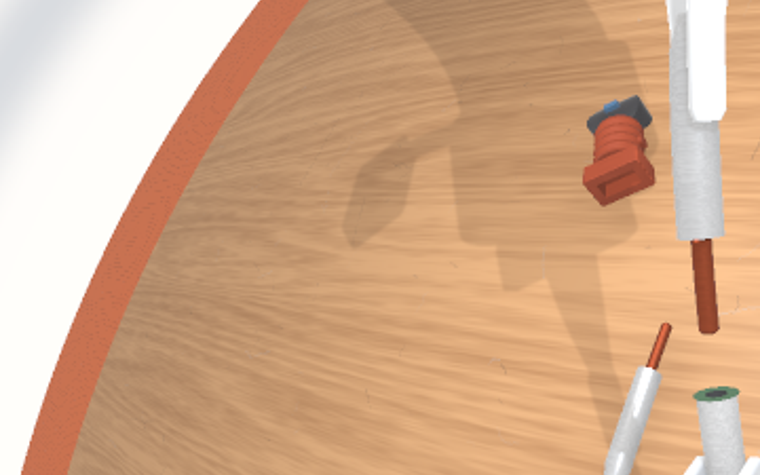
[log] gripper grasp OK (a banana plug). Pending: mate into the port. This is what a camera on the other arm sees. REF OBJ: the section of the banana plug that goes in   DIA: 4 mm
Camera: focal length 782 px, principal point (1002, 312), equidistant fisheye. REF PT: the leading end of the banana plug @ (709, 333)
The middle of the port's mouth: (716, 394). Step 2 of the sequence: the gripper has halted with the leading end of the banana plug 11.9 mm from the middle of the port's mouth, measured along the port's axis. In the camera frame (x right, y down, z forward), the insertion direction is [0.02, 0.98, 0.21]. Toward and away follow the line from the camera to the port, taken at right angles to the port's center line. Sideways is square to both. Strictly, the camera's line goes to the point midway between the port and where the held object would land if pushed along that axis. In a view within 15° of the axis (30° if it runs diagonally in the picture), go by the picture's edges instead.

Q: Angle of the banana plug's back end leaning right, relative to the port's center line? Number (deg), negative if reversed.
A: 0
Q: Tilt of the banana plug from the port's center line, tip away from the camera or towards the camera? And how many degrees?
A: 0°
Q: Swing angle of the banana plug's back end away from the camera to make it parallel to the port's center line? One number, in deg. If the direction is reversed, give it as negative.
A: 0
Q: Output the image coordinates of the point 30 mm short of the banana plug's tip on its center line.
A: (696, 171)
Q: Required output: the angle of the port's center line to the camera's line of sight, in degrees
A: 73°
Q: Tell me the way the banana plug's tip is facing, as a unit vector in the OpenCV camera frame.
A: [0.02, 0.98, 0.21]
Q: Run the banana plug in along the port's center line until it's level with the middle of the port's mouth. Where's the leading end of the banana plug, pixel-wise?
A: (716, 394)
